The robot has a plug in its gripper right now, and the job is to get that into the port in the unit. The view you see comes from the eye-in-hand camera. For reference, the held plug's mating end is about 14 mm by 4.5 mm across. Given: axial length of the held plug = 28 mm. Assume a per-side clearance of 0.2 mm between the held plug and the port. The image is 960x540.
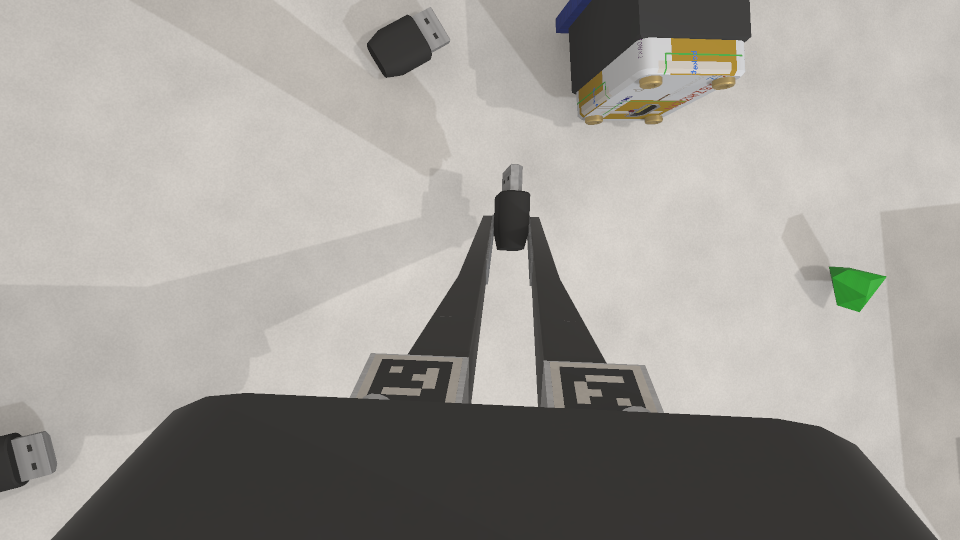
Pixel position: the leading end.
(513, 168)

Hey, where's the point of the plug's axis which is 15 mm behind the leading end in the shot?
(511, 212)

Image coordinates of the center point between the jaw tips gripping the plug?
(510, 225)

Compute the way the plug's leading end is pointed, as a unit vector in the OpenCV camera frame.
[0.04, -1.00, 0.04]

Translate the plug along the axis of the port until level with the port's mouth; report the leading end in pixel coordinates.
(509, 105)

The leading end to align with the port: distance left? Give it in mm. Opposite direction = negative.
-47.0

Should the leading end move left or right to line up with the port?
Right

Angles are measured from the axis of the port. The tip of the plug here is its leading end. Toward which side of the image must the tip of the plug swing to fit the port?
Left

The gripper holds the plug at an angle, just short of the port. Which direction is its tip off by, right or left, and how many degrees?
Right, 5 degrees

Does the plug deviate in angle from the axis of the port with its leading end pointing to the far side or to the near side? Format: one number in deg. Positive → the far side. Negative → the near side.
4

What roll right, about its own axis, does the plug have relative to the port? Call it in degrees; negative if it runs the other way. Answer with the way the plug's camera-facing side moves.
-2

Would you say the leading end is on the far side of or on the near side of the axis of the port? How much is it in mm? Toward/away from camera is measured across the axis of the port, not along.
Near side, 26.0 mm
